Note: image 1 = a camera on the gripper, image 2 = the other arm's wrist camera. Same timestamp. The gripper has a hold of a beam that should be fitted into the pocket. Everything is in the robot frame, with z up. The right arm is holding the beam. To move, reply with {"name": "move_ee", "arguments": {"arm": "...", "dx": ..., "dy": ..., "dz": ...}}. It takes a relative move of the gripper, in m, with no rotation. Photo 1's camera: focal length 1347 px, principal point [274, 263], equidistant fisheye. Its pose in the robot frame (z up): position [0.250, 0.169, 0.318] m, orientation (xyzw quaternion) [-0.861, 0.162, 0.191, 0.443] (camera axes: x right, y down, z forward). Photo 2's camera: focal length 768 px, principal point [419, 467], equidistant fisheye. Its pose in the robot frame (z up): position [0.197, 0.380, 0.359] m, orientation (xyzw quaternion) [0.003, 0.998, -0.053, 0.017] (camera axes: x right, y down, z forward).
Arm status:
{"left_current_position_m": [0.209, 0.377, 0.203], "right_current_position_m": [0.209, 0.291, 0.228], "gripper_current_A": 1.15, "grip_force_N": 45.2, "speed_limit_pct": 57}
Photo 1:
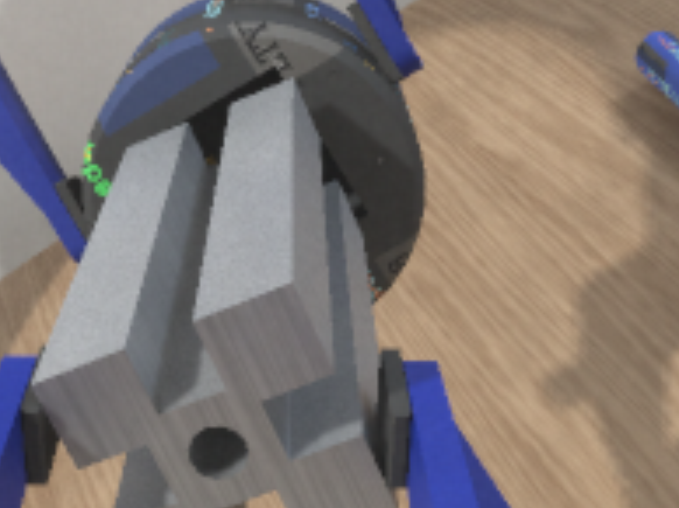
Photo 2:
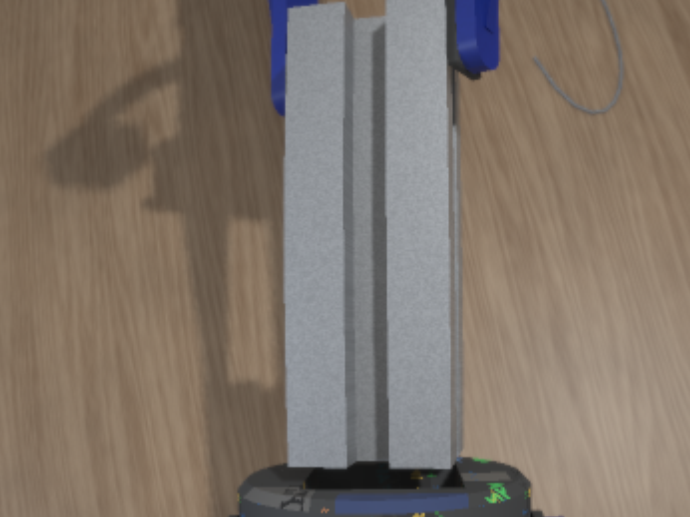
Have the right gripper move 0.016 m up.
{"name": "move_ee", "arguments": {"arm": "right", "dx": 0.000, "dy": 0.000, "dz": 0.016}}
